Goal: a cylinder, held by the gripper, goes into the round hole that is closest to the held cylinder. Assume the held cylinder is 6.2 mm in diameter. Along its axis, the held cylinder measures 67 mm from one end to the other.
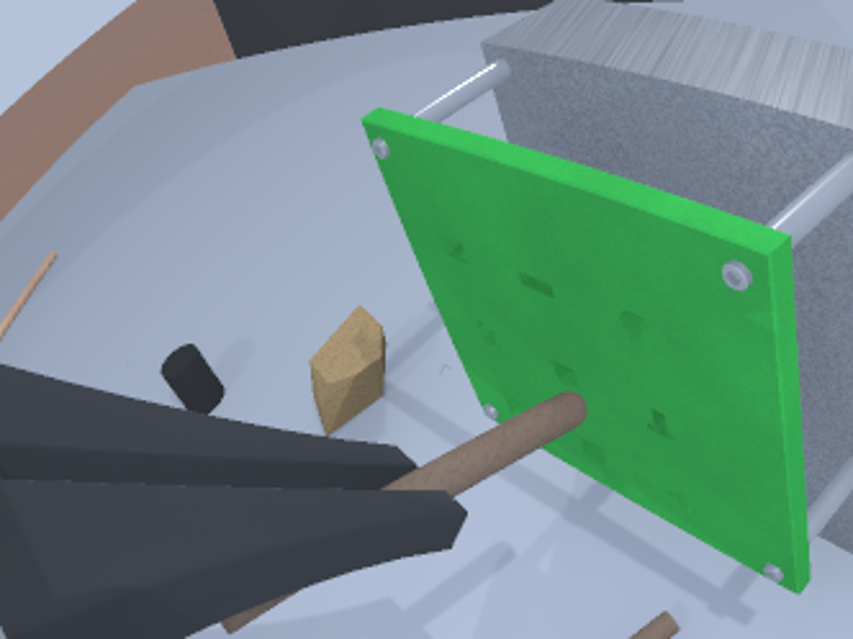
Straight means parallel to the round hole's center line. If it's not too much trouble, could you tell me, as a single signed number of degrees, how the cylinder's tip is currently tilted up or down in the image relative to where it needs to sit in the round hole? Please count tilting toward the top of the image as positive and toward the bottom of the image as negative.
-14°
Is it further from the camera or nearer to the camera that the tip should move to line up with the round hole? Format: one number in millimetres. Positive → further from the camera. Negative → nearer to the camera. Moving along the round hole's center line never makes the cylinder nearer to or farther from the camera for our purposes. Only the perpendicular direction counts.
-5
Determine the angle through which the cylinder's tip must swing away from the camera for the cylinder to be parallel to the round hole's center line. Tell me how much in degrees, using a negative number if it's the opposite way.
-15
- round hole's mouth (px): (637, 329)
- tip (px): (581, 403)
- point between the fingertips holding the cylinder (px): (426, 496)
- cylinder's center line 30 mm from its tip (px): (436, 482)
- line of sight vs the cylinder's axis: 53 deg
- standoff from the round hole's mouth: 14 mm
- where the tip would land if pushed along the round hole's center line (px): (636, 349)
